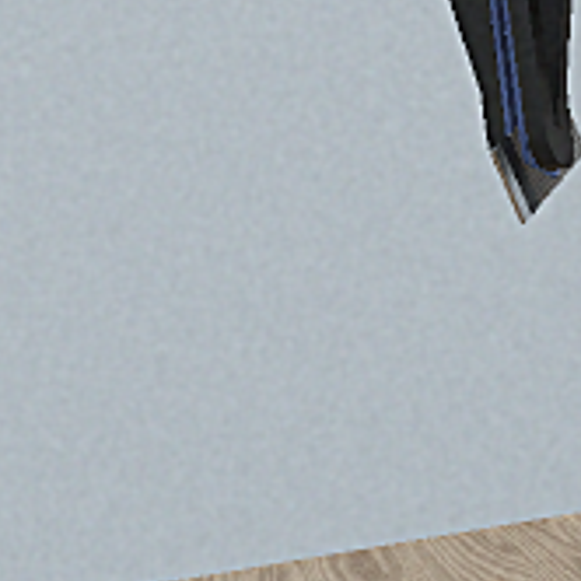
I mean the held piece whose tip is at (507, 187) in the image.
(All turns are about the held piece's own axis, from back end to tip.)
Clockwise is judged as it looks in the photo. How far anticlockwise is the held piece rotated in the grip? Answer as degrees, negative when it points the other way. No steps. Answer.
5.2

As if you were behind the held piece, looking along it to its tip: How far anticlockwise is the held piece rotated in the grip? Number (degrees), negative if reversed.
-5.2
